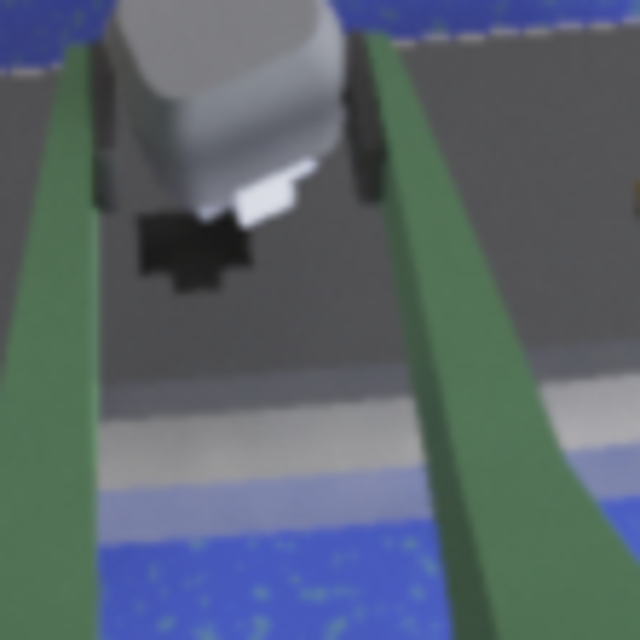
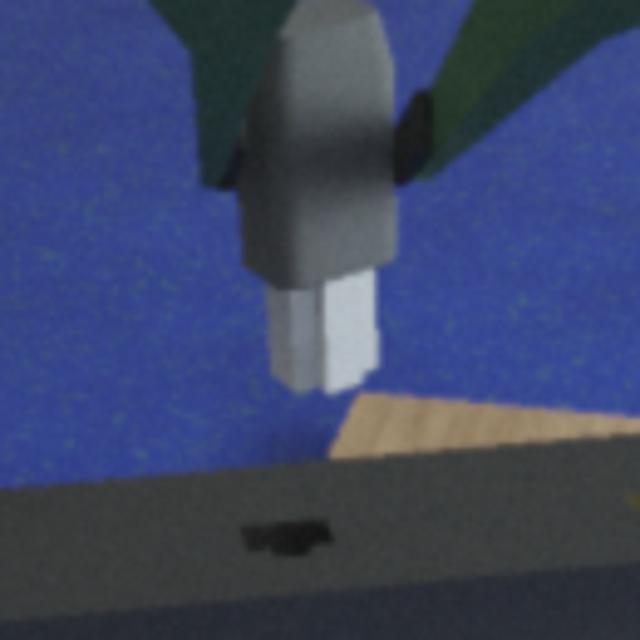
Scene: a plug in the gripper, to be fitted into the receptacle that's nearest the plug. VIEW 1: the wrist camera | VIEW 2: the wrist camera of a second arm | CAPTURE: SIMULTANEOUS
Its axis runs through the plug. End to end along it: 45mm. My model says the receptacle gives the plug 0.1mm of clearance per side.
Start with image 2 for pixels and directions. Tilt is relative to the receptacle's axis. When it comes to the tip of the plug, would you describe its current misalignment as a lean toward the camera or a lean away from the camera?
Away
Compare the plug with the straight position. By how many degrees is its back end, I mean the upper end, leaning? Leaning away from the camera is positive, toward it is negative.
-3°
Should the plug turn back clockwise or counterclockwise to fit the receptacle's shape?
clockwise
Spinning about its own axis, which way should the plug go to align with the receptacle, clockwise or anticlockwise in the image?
It should go clockwise.
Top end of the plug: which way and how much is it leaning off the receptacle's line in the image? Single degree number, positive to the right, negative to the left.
-3°
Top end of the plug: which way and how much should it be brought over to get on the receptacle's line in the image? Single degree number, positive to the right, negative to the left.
3°
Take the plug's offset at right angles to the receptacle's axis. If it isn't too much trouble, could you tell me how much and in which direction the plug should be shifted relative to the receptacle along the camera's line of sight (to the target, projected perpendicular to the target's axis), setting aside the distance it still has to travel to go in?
2 mm toward the camera
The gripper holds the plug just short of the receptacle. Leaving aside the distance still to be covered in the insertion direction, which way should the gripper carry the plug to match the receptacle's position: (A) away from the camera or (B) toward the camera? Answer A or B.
B
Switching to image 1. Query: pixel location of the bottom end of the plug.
(243, 164)
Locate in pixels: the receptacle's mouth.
(193, 240)
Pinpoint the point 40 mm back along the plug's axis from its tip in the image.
(221, 31)
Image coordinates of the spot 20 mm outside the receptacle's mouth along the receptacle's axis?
(191, 185)
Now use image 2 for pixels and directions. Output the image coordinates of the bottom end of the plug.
(323, 372)
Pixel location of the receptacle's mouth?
(286, 534)
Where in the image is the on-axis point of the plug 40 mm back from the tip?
(309, 55)
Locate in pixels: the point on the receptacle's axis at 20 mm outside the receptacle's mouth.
(286, 398)
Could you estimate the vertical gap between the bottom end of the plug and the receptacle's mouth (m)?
0.023 m
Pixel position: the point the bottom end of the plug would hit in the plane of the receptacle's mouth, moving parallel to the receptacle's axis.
(322, 528)
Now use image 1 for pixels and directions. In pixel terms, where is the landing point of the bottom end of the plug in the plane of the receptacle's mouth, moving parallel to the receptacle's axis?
(240, 229)
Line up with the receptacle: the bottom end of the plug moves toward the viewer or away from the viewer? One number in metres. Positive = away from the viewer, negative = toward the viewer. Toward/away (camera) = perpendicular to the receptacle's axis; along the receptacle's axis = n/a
-0.001
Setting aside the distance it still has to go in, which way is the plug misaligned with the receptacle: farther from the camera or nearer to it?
Farther
